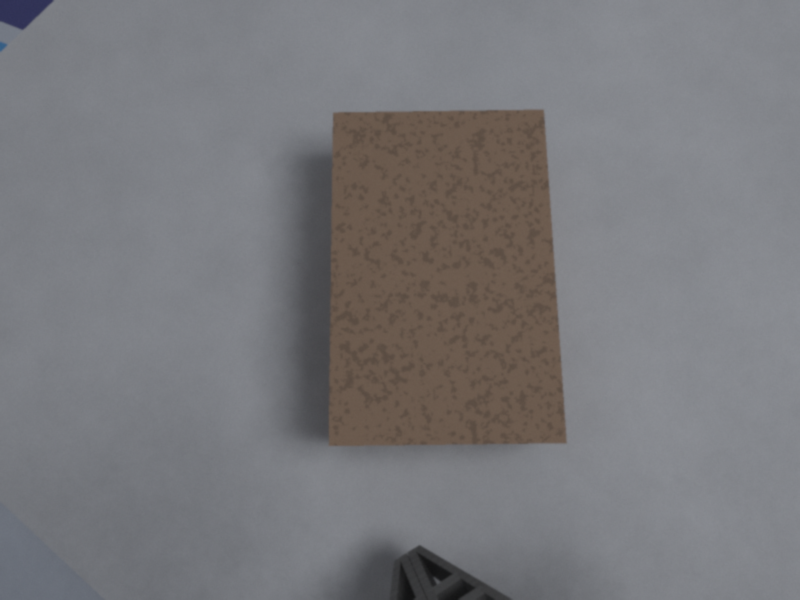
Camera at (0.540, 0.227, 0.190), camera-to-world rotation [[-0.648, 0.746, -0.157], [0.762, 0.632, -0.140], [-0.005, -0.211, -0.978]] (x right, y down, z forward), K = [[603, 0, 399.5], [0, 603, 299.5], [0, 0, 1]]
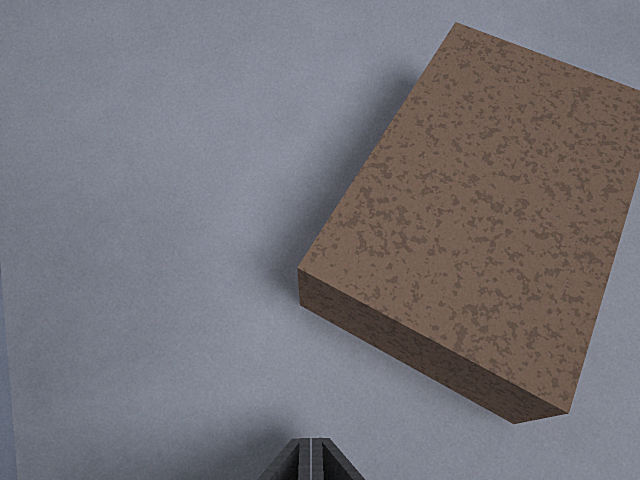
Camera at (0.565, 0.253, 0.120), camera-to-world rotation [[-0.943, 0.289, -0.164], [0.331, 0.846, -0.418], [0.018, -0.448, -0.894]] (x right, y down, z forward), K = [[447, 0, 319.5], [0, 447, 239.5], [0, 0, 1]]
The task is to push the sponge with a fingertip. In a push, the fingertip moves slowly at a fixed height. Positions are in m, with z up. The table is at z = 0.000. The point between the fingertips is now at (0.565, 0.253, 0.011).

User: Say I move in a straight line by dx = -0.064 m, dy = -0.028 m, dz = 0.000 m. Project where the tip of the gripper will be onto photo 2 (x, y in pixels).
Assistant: (503, 266)

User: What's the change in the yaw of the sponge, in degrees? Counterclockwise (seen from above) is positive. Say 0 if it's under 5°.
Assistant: 16

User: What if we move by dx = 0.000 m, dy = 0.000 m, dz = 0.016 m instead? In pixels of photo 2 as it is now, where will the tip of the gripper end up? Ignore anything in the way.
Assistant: (310, 463)
